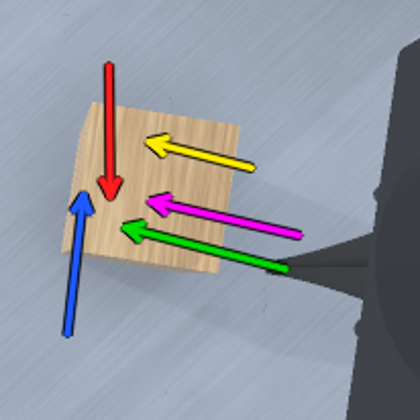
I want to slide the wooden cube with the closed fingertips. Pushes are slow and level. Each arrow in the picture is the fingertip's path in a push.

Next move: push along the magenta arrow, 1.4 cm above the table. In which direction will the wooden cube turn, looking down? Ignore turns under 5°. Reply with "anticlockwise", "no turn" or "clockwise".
no turn
